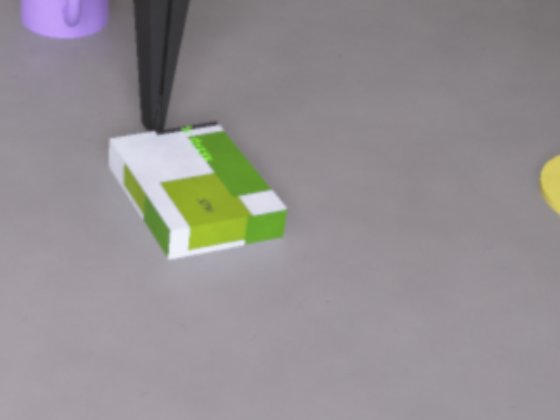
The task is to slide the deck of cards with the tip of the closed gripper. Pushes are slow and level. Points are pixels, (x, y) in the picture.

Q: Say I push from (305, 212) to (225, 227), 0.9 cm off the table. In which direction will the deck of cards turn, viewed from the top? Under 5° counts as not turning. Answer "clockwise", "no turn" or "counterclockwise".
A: clockwise
